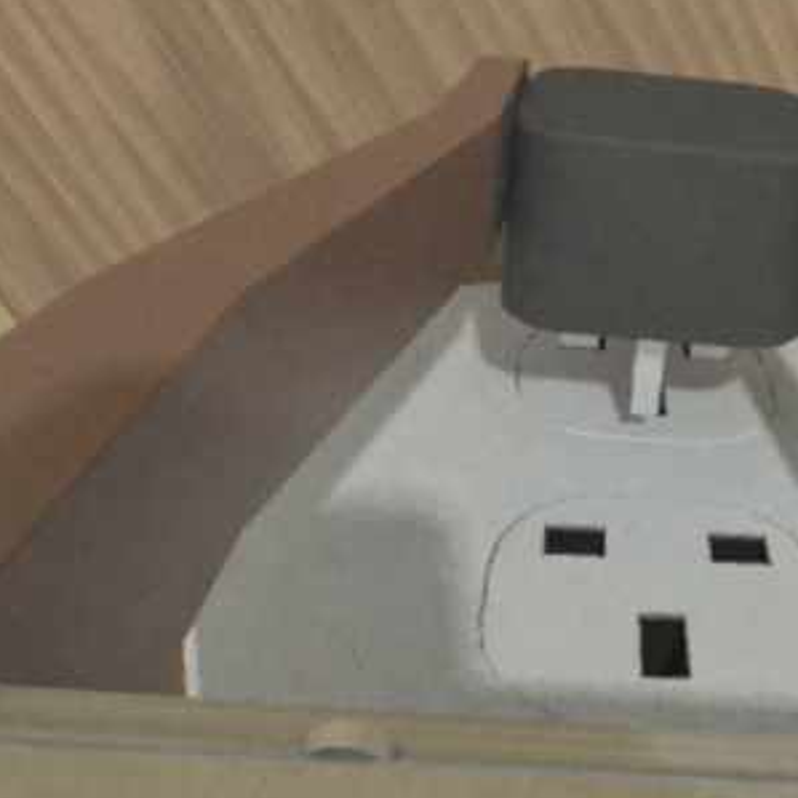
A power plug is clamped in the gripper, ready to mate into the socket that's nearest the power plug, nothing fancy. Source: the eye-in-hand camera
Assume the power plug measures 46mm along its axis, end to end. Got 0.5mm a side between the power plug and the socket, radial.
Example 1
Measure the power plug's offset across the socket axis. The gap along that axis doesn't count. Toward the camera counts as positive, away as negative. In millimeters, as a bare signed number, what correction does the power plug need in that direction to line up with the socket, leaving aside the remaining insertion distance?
-9.2
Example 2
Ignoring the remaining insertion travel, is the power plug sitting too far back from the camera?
No.
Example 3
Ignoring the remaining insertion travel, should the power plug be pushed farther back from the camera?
Yes.
